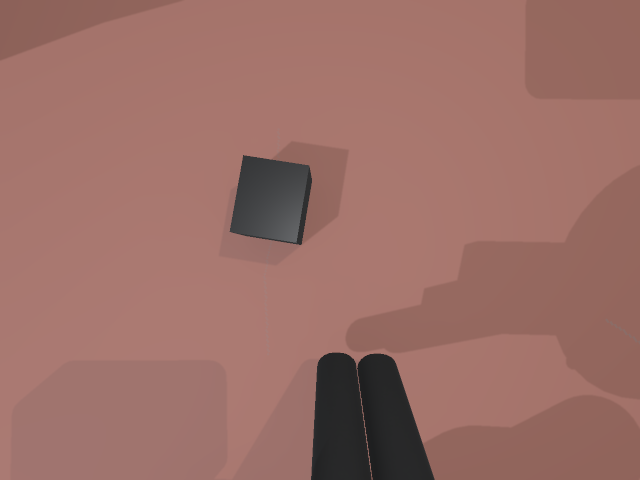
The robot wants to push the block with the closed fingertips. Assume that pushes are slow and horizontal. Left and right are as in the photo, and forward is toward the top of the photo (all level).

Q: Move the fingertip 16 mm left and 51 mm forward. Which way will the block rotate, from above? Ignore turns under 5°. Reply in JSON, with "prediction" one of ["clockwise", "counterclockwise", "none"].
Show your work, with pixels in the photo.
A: The push goes from [356, 365] to [304, 203].
In the photo, it goes mostly up.
The center of mass is at [274, 203].
The push's line passes right of the center of mass.
Pushing up, right of the center of mass, turns it counterclockwise.
Answer: {"prediction": "counterclockwise"}
